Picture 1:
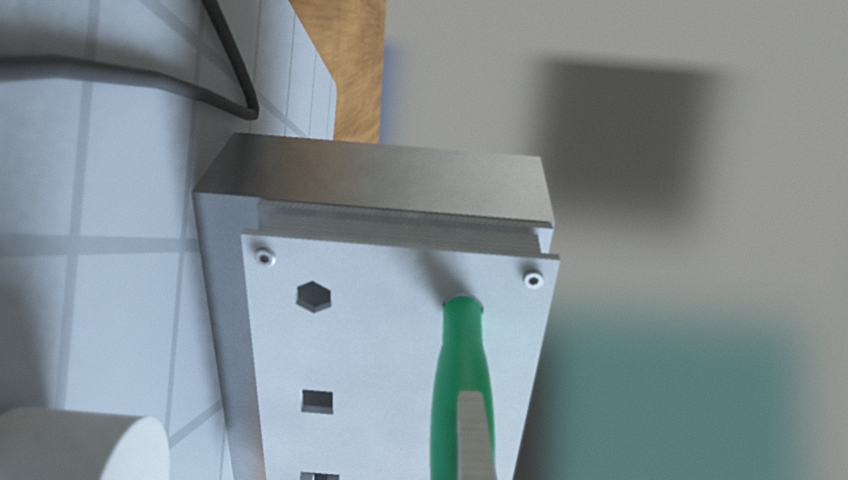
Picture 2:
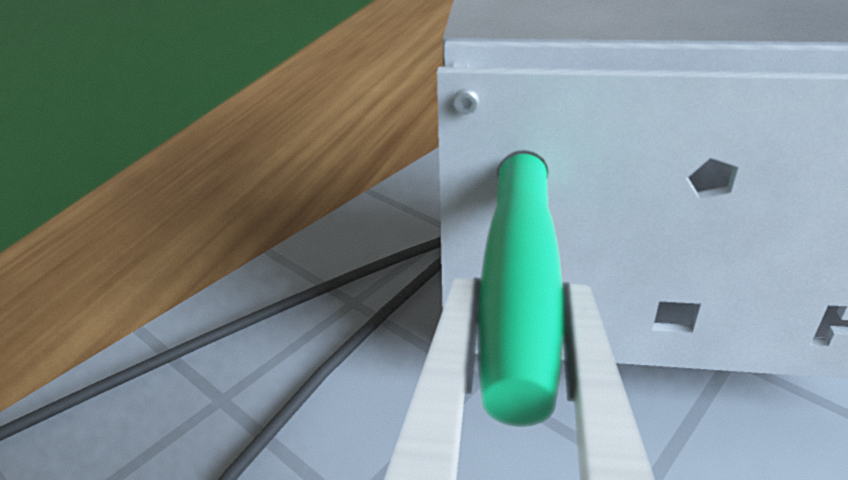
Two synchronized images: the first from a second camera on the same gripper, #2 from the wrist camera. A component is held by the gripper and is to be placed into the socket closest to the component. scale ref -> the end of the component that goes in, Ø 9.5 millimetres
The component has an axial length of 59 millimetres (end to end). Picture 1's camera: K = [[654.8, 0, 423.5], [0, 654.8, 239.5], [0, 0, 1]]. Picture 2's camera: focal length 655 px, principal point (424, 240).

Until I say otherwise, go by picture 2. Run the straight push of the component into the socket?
Yes. It's lined up and straight, so slide it straight in.
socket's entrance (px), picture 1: (462, 309)
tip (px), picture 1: (462, 310)
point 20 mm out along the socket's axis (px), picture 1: (462, 366)
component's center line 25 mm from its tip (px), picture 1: (462, 383)
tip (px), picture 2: (522, 173)
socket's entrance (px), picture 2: (522, 172)
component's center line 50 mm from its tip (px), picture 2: (519, 352)
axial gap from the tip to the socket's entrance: 0.2 mm
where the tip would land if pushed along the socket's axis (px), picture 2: (522, 173)
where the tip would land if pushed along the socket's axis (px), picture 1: (462, 309)
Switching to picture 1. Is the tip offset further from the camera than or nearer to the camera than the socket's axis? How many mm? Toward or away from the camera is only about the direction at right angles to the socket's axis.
0.0 mm
